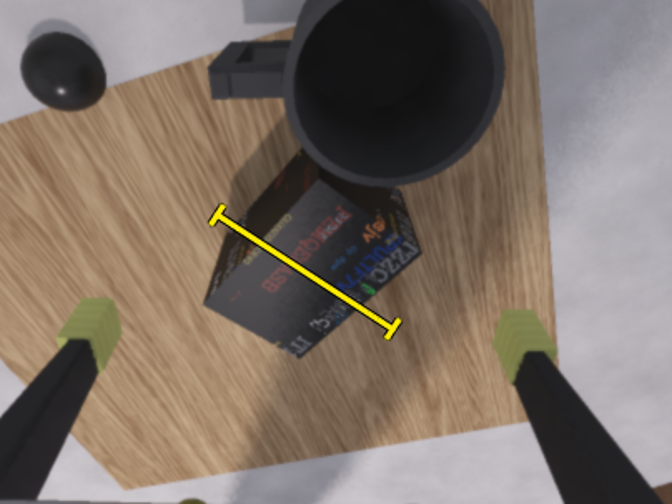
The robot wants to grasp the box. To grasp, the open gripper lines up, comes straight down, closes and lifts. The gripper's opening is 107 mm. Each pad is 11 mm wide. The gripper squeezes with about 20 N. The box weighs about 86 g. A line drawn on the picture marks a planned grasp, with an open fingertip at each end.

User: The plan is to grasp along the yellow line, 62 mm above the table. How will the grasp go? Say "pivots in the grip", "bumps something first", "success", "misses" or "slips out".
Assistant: misses
